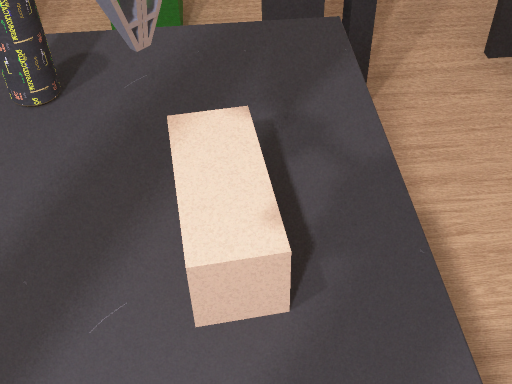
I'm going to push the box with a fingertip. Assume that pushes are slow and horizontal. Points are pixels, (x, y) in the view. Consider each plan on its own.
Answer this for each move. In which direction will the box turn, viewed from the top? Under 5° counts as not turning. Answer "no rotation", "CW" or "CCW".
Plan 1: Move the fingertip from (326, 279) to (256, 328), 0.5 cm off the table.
CW
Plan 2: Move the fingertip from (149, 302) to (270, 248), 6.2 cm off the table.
CCW
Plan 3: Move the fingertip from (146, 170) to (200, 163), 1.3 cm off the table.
CW
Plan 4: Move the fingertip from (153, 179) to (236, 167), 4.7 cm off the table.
CW
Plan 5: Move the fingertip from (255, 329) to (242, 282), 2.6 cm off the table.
no rotation
